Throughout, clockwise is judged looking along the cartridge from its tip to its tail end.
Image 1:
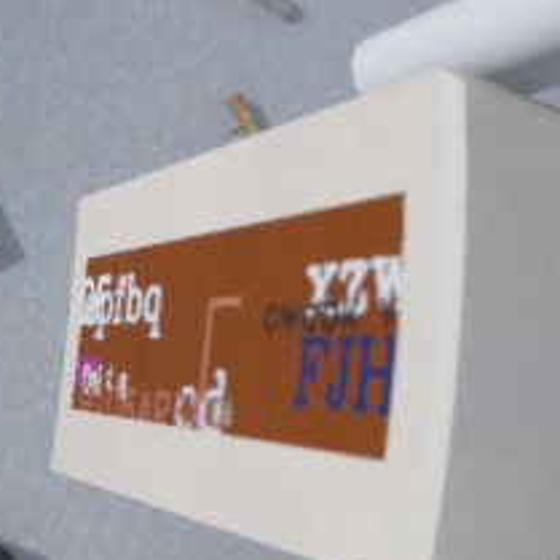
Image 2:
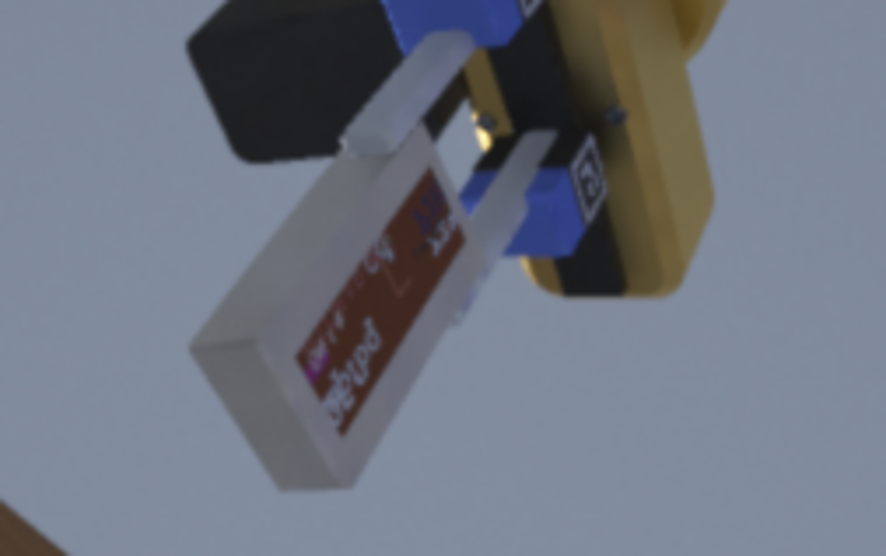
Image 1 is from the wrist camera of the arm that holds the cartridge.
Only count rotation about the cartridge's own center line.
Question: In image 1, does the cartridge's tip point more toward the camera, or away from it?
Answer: Away

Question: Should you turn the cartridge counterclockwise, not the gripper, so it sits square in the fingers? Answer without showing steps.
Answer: No
